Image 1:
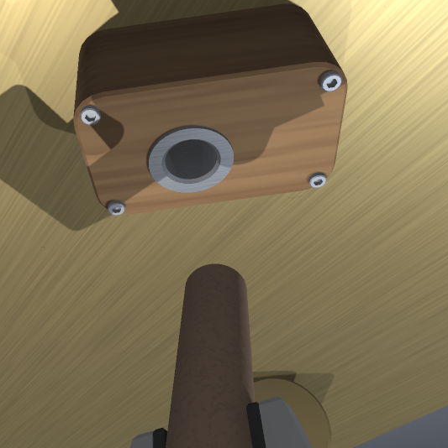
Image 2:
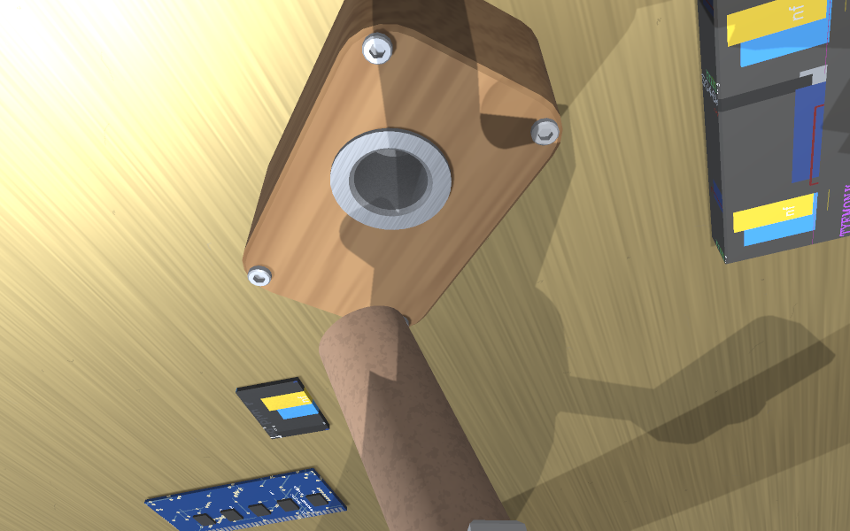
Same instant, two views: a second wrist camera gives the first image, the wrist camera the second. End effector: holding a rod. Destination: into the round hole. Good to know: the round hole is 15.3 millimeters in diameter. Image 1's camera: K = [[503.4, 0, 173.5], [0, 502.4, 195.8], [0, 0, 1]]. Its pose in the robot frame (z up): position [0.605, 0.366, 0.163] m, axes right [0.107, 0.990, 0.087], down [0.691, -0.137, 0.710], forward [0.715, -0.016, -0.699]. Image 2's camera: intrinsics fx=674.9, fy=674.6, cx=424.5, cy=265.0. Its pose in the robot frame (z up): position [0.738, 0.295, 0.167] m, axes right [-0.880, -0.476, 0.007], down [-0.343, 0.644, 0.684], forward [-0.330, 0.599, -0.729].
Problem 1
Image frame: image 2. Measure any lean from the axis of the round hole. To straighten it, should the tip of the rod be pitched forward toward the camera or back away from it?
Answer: The tip should be pitched back away from the camera.

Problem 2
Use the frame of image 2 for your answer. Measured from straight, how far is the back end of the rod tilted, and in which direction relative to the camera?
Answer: 2°, away from the camera
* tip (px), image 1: (215, 290)
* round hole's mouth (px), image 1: (191, 162)
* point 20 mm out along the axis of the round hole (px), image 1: (199, 212)
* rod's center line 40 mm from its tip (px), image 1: (212, 430)
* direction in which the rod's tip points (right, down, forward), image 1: [0.09, -0.41, 0.91]
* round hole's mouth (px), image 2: (390, 183)
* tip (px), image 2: (362, 337)
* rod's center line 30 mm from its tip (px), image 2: (440, 506)
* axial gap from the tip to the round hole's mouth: 42.3 mm
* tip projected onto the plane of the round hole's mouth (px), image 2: (375, 180)
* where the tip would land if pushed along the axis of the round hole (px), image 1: (195, 169)
